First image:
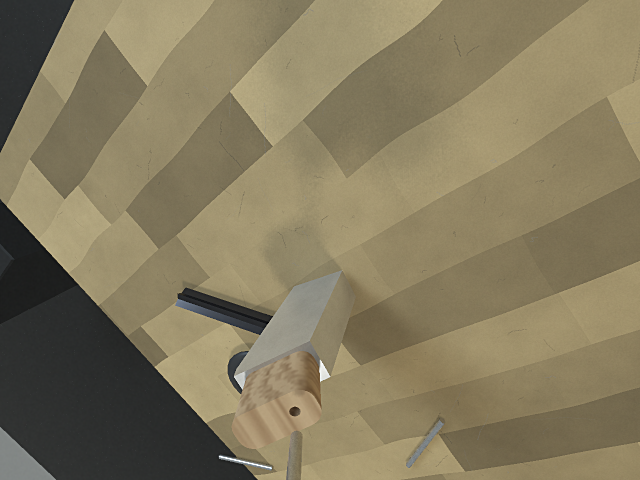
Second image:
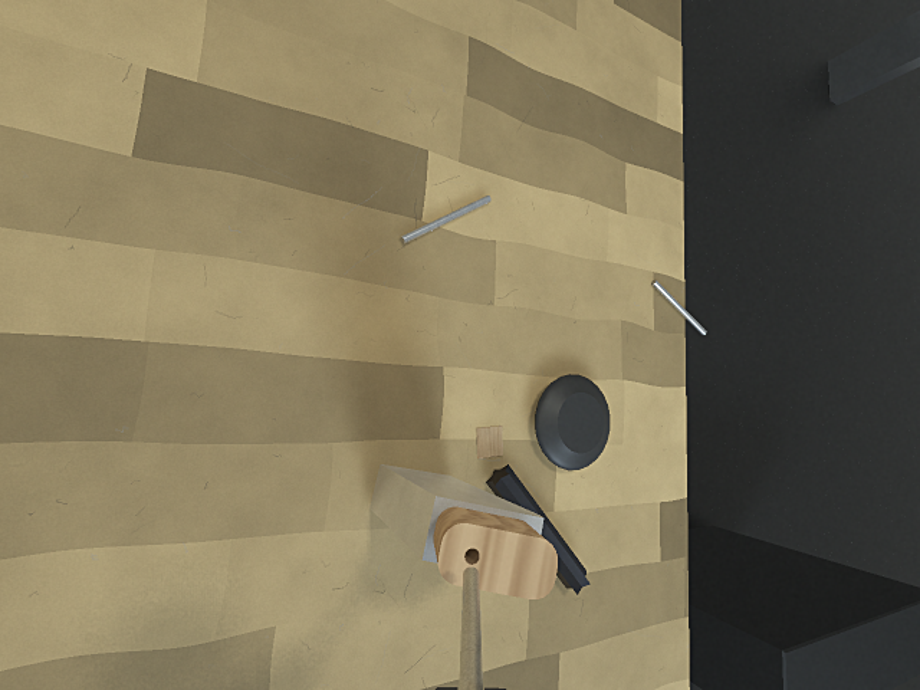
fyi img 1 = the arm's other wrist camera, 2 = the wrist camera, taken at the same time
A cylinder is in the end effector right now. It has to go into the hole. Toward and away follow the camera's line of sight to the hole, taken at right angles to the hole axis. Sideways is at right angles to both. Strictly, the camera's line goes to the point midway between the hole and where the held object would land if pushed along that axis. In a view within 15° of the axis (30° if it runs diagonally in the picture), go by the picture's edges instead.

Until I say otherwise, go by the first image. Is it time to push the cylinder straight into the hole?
No. Tilt the cylinder's rear end 13 deg further from the camera, pivoting on its tip. Shift the cylinder 1 mm to the left and 2 mm further from the camera. Then push it straight in.
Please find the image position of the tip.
(296, 436)
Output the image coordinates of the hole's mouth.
(294, 411)
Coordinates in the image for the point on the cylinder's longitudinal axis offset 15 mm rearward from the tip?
(294, 464)
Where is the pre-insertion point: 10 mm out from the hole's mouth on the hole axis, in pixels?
(293, 430)
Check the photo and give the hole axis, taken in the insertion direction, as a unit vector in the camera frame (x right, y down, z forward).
[-0.03, -0.23, 0.97]
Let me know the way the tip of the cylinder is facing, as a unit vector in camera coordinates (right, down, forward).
[-0.03, -0.01, 1.00]
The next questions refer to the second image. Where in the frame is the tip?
(471, 574)
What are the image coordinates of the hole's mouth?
(472, 556)
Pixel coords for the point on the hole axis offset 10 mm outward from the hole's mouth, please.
(476, 565)
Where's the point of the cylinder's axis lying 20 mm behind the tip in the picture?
(471, 615)
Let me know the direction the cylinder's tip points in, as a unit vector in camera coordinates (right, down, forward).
[0.03, 0.00, 1.00]
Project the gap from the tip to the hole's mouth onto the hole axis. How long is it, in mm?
15 mm
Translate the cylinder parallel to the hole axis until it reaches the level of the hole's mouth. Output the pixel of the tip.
(464, 559)
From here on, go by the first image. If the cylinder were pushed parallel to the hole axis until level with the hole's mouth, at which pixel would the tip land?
(298, 407)
